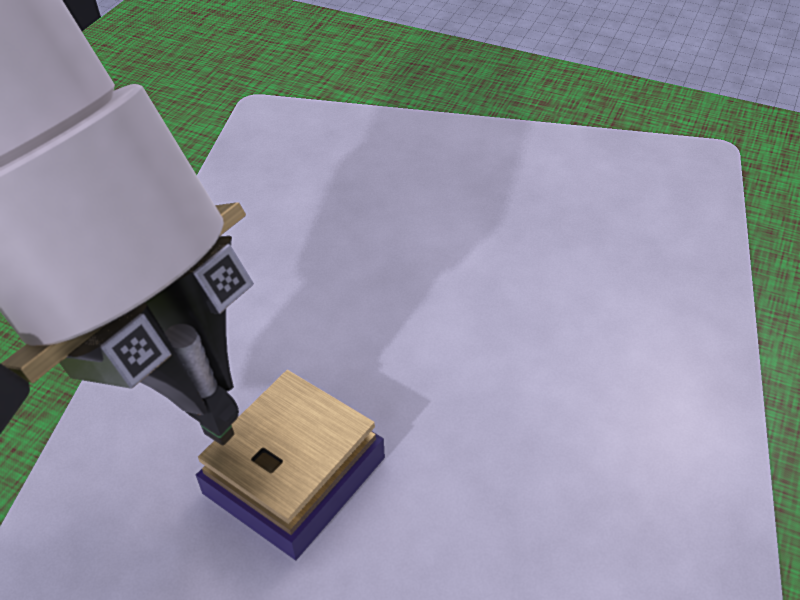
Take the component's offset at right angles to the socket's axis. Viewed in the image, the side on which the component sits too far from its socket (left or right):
Left
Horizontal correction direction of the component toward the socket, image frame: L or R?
R
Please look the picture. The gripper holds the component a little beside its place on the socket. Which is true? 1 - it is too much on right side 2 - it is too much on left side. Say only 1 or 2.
2
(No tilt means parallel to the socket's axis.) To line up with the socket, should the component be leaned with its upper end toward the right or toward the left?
Its upper end should be leaned toward the right.
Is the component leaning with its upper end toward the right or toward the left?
Its upper end is leaning toward the left.
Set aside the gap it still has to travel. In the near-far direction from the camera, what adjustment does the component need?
Move it nearer the camera.
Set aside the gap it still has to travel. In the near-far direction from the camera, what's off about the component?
It's too far from the camera.
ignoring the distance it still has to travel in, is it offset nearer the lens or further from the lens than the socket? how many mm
further from the lens, 13.0 mm
